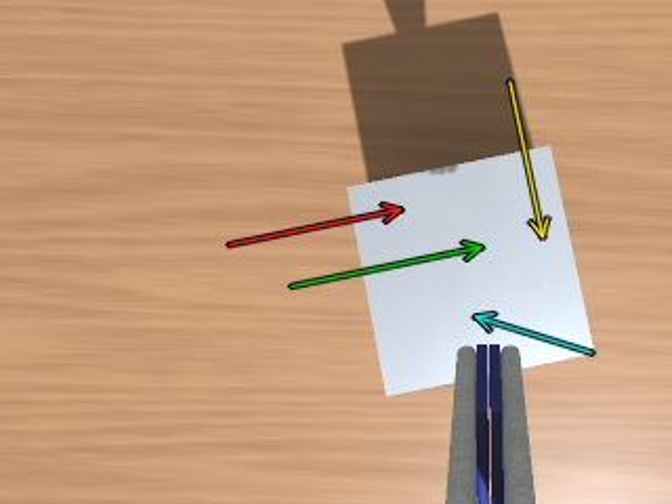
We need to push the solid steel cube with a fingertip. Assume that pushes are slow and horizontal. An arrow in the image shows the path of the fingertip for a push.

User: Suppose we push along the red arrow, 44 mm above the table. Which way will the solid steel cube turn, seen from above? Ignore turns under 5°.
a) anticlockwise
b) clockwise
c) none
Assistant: b
